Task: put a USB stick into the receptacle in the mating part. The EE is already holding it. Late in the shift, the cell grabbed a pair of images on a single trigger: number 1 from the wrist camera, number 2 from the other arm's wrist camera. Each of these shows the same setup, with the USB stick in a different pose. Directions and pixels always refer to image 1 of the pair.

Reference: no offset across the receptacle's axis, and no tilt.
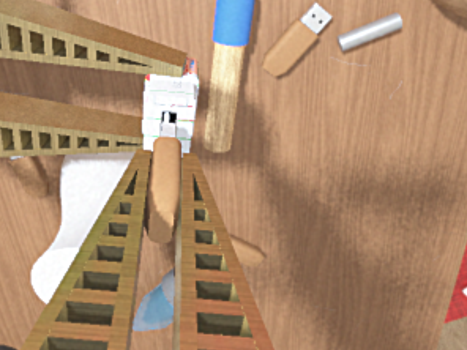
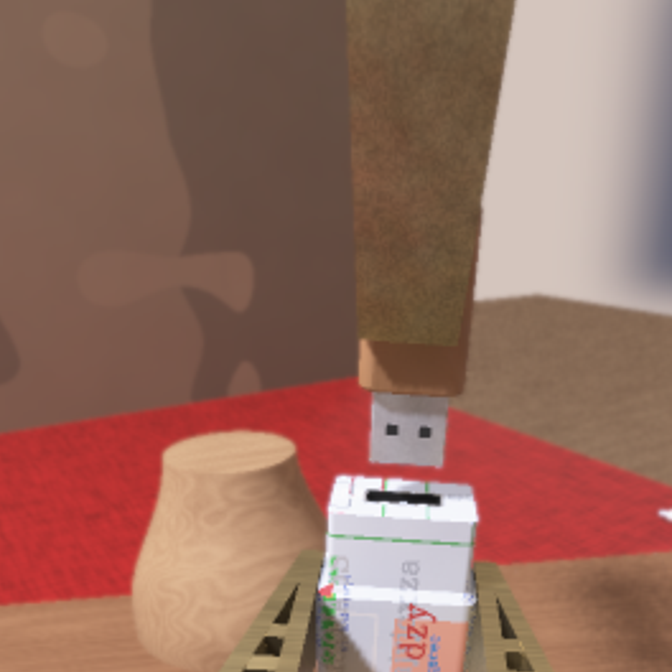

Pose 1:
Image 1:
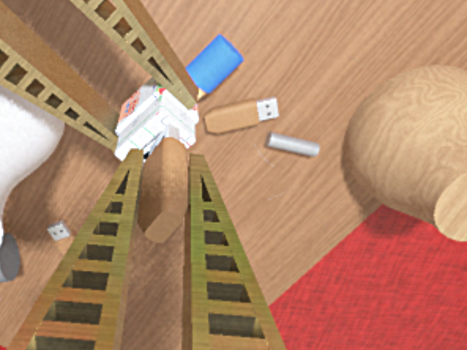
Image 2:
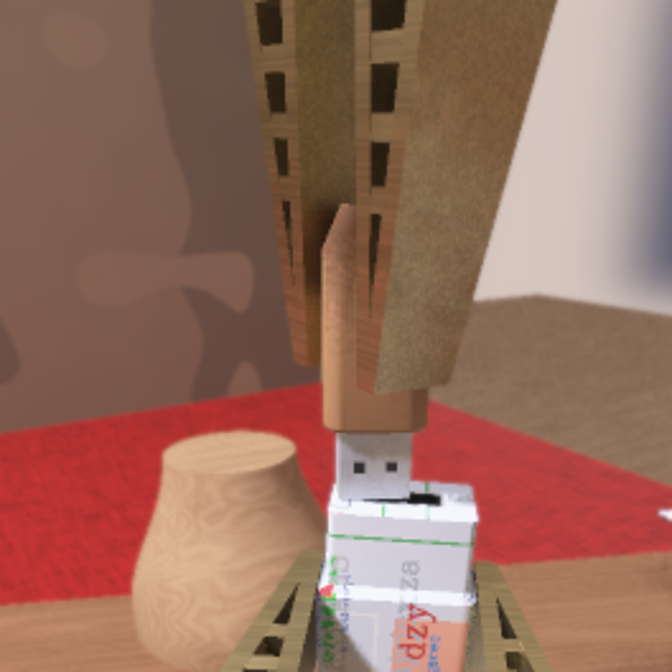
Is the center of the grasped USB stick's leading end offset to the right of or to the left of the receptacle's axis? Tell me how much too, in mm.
3 mm right

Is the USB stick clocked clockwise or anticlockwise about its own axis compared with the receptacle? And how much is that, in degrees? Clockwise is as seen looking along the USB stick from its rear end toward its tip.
11° anticlockwise

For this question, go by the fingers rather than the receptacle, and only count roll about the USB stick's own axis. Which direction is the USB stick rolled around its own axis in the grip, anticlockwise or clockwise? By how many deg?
29° clockwise

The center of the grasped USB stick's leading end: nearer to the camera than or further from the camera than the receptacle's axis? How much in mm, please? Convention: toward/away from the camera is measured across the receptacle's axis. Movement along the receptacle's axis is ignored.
4 mm nearer

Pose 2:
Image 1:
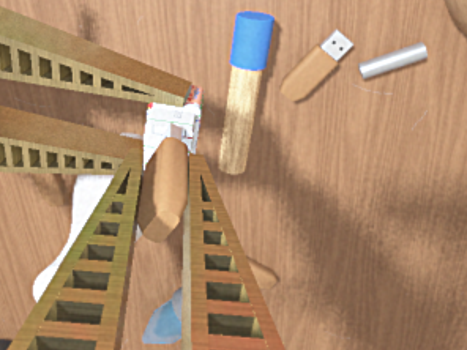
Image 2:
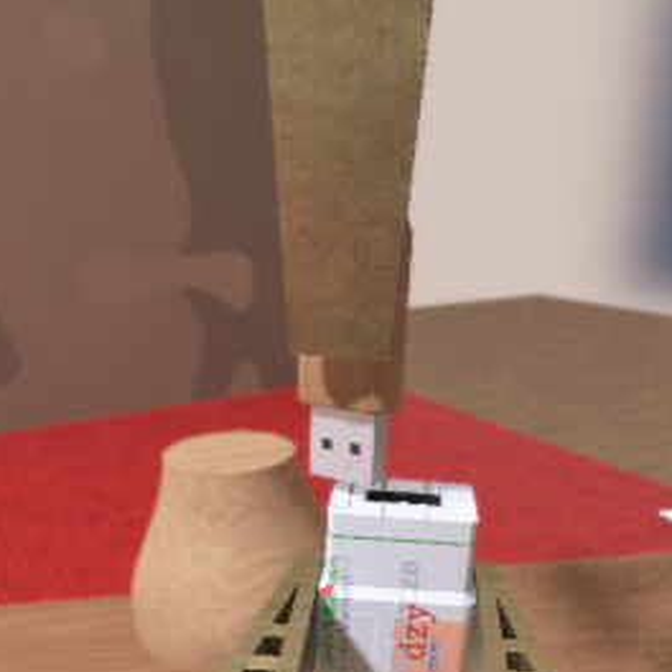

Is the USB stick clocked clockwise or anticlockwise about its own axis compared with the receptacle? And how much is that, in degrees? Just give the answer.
27° clockwise

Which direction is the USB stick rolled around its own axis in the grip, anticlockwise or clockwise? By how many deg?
27° clockwise

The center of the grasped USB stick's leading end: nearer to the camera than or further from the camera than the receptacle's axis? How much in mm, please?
10 mm nearer

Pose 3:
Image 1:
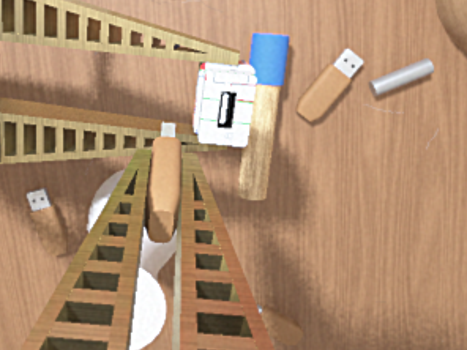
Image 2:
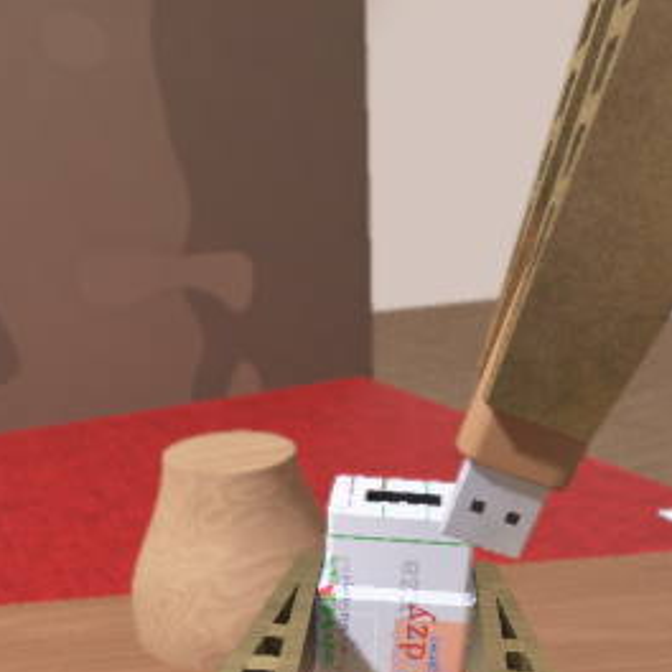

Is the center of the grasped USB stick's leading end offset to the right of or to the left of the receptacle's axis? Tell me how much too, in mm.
20 mm left

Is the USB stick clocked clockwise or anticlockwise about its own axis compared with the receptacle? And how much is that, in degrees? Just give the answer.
0°

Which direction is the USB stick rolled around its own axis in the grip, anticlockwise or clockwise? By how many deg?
0°

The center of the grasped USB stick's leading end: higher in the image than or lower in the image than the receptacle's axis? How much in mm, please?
9 mm lower
